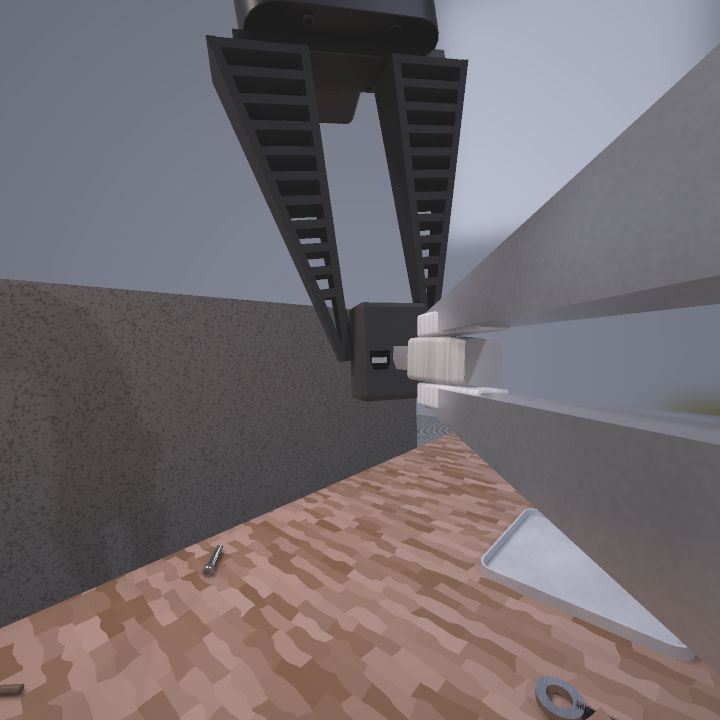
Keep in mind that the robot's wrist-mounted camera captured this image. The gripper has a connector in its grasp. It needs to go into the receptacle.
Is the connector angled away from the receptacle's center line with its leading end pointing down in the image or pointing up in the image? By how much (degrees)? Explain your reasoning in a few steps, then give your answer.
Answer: Leading end at [403, 357]
30 mm back along its center line: [465, 361]
If it were straight, that would be at [455, 353]
The difference has a component of 8.8 px down in the image
At about 4.13 px/mm, that's 8.8 / 4.13 = 2.1 mm
Its rear end leans asin(2.1 / 30) = 4° that way, so its leading end points up in the image
So: Up, 4°
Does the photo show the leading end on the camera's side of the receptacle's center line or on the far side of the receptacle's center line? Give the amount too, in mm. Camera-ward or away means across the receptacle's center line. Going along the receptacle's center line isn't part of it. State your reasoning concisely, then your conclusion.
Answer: Leading end at [403, 357], receptacle at [380, 360]
Gap along the axis ≈ 26.5 mm
Pushed straight in, it lands at [376, 359]
Its miss has a component of 4.2 px towards the camera
Scale that way ≈ 2.39 px/mm
Offset = 4.2 / 2.39 = 1.8 mm
So: Camera's side, 1.8 mm
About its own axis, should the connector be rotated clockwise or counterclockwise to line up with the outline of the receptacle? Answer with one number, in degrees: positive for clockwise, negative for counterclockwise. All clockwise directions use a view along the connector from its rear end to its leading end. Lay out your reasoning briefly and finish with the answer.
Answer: Across its leading end, its midline runs from [403, 368] to [404, 346]
Matched to the receptacle, that would run from [403, 368] to [403, 346]
So it's rolled about 2° clockwise
So: -2
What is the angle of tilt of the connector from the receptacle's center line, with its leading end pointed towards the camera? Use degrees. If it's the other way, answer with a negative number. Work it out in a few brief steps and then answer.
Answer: If it were straight, the connector would be seen about 24° from end-on
It's seen about 30° from end-on
Its rear end leans 30 - 24 = 6° away from the camera, so its leading end points towards the camera
So: +6
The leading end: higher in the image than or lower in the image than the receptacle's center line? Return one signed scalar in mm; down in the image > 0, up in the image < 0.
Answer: -0.2
